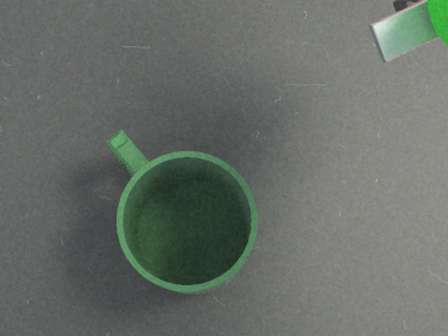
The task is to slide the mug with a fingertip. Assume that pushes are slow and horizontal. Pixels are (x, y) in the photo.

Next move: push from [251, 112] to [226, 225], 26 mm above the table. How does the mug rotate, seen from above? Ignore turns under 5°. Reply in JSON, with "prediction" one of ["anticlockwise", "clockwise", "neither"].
{"prediction": "clockwise"}
